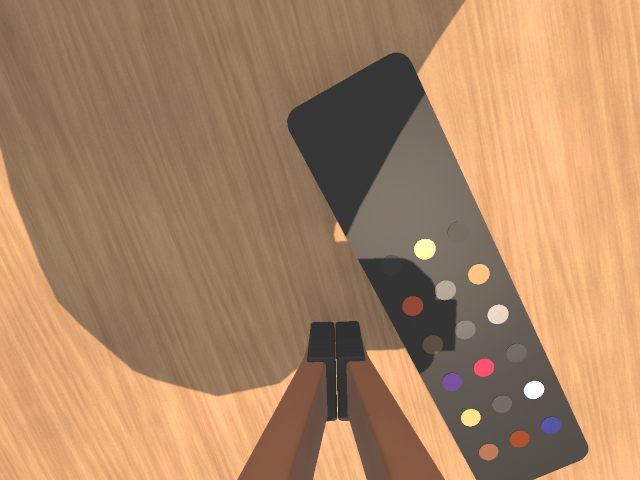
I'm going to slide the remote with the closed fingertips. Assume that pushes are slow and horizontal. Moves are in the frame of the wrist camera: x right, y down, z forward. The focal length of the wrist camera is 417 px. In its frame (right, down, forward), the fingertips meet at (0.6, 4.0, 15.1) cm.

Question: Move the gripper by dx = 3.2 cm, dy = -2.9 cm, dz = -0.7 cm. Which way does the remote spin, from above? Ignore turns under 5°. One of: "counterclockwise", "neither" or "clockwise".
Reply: clockwise

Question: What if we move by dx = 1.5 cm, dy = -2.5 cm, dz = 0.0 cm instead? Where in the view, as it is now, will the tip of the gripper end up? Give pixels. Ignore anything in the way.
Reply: (377, 278)

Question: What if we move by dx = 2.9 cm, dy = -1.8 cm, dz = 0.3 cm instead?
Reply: (414, 297)

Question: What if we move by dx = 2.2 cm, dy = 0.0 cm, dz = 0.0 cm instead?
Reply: (396, 348)

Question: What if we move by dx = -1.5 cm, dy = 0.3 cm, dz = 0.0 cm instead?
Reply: (295, 357)

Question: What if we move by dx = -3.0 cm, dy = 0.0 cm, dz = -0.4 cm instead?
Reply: (250, 351)

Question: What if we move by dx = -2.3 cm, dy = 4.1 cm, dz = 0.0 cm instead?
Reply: (271, 462)
